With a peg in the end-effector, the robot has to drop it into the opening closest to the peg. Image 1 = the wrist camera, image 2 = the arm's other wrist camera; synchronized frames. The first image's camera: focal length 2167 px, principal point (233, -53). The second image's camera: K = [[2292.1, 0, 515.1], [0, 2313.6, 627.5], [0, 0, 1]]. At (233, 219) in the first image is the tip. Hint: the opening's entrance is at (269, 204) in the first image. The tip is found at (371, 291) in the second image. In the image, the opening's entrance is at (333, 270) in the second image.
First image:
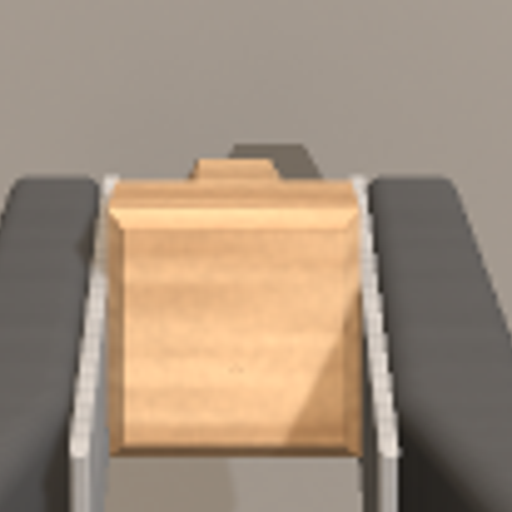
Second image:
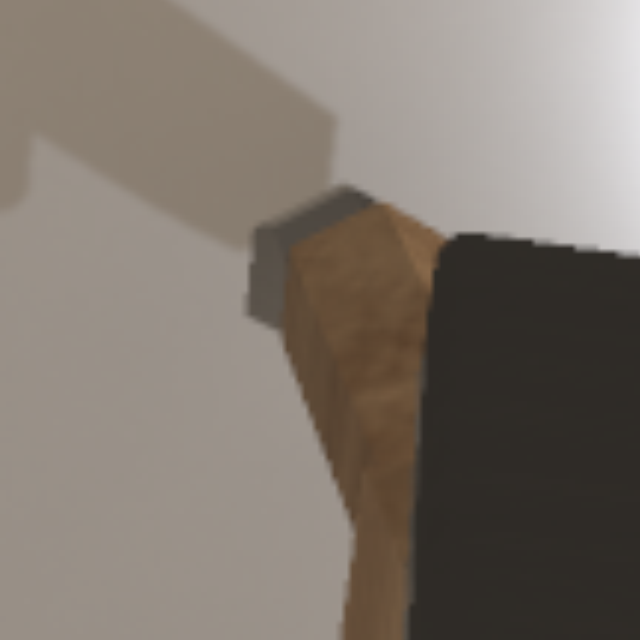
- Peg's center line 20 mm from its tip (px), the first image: (233, 276)
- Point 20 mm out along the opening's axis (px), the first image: (273, 257)
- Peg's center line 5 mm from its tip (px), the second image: (394, 343)
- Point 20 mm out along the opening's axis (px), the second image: (424, 483)
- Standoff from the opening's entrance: 0.68 cm
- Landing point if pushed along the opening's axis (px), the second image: (341, 225)
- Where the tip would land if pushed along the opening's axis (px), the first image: (233, 202)
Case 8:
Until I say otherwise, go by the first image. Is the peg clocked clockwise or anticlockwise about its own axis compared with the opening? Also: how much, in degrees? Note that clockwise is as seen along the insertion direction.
0°
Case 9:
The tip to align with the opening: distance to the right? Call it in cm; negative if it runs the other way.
0.28
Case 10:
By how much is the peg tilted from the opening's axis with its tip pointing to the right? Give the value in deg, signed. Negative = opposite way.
0
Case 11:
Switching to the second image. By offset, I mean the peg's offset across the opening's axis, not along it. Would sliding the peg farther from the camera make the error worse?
No
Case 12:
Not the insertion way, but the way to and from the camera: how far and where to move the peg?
2.4 mm farther from the camera
